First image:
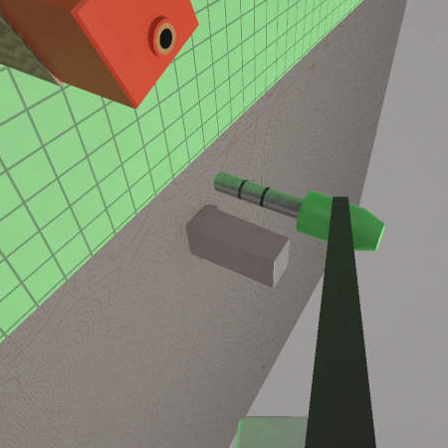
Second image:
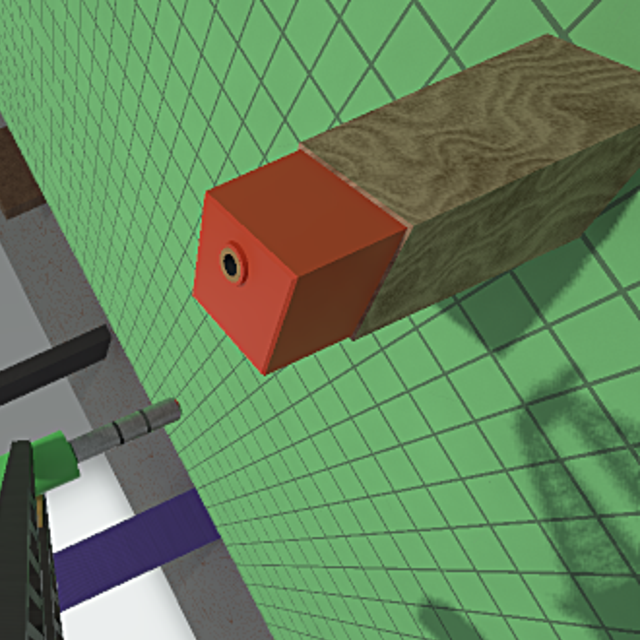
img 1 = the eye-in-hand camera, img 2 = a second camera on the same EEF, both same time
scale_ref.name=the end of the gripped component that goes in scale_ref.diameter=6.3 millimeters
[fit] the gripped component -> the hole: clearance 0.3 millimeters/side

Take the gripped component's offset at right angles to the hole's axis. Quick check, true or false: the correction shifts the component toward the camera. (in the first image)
False
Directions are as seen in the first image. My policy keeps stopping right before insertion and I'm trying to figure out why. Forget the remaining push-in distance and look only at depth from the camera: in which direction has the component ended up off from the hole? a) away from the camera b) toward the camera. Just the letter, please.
b
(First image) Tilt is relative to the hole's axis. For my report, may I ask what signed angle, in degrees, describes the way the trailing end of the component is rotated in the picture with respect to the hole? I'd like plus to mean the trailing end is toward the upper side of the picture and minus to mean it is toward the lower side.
+2°
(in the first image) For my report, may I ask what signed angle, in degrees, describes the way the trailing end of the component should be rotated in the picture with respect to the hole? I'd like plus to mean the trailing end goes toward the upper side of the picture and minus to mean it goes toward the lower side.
-2°
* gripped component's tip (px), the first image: (216, 180)
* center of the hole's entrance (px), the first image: (165, 38)
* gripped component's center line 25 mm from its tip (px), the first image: (290, 205)
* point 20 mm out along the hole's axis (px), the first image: (216, 55)
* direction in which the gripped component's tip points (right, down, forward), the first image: [-0.93, -0.33, 0.16]
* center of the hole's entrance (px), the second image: (230, 265)
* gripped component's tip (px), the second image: (177, 407)
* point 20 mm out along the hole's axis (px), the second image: (171, 291)
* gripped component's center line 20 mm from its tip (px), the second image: (106, 438)
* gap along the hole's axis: 41.7 mm
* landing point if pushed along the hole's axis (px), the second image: (323, 340)
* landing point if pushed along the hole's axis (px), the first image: (105, 137)
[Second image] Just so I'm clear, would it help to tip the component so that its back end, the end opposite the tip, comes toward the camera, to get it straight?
Yes
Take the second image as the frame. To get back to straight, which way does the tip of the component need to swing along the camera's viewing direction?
Away from the camera
